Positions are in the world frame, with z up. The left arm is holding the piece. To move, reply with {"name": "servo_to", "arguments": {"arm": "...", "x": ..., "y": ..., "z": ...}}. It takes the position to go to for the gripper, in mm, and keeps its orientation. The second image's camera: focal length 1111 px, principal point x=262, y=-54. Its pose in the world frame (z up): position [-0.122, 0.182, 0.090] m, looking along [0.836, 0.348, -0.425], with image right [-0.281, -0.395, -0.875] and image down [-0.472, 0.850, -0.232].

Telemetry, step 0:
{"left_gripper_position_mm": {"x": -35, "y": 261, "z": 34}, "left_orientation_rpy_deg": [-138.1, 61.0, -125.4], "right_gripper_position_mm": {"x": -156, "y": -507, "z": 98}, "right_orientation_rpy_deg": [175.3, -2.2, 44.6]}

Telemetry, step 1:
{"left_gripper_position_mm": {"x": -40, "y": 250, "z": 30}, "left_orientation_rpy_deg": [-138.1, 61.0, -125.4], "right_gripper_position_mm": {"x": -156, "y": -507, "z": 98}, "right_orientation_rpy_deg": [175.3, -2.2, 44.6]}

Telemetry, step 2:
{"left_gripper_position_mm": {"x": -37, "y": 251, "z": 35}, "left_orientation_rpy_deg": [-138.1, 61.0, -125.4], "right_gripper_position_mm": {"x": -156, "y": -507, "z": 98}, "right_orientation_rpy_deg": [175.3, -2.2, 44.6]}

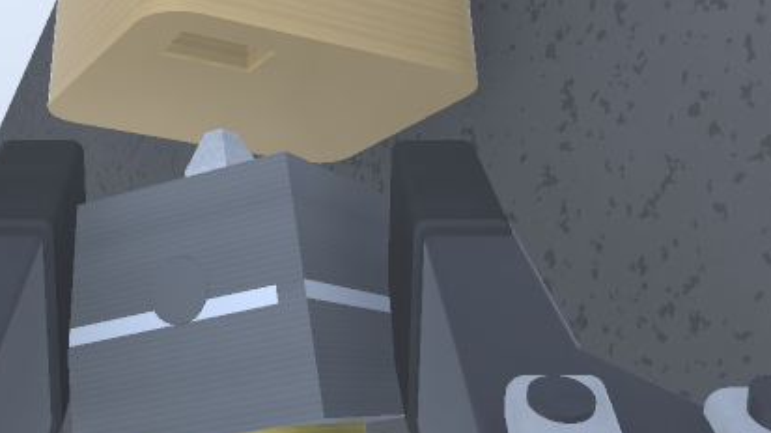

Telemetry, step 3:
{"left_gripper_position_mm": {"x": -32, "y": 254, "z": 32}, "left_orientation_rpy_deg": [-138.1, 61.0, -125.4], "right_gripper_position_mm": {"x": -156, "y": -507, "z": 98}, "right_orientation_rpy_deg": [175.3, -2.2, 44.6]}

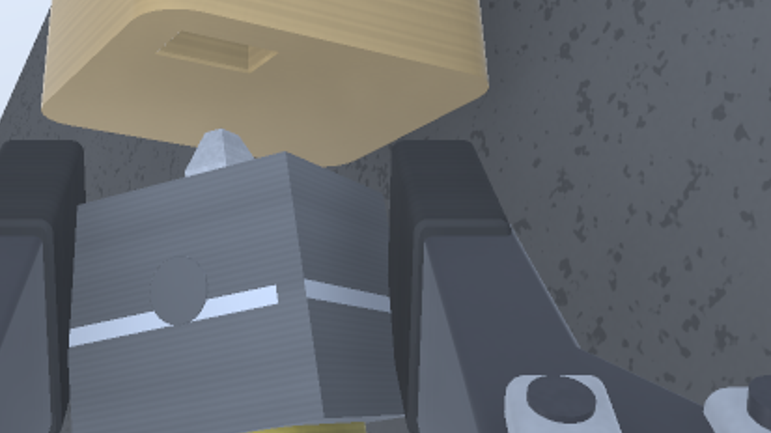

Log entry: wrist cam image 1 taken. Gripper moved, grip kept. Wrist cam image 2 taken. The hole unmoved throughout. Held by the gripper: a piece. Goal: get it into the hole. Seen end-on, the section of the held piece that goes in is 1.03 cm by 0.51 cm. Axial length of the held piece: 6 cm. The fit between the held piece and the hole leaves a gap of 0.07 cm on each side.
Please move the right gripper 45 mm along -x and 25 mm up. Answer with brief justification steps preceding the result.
Now at {"x": -156, "y": -507, "z": 98}
Move by {"x": -45, "y": 0, "z": 25}
x: -156 - 45 = -201
y: -507 + 0 = -507
z: 98 + 25 = 123
So: {"name": "servo_to", "arguments": {"arm": "right", "x": -201, "y": -507, "z": 123}}
